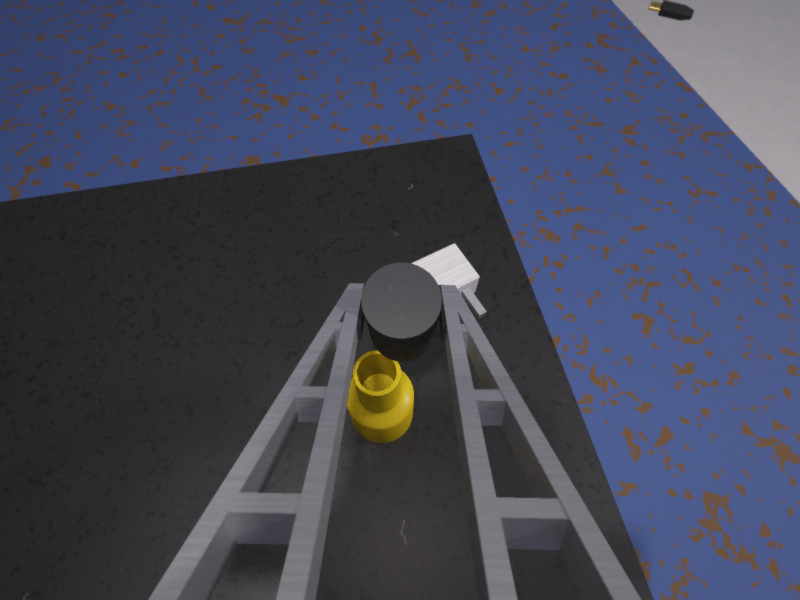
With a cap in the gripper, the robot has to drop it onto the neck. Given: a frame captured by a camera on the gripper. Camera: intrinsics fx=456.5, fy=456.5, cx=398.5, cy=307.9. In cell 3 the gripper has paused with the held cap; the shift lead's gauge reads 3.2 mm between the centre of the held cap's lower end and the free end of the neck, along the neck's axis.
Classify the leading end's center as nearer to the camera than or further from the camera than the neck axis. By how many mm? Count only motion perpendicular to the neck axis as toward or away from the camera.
12.4 mm further

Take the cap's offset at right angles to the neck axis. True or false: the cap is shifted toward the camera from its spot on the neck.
False

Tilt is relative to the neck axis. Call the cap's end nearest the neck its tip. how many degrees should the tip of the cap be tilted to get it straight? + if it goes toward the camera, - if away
+10°

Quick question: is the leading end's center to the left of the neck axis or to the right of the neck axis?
Right

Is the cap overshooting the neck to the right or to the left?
right

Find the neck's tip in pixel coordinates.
(376, 372)

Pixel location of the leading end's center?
(402, 329)

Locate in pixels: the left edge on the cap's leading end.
(370, 331)

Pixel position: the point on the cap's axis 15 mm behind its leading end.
(402, 315)

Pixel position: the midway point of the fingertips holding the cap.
(402, 291)

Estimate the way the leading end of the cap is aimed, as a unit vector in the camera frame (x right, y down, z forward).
[0.02, 0.31, 0.95]

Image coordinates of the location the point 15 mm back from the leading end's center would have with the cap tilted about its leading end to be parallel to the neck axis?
(402, 307)
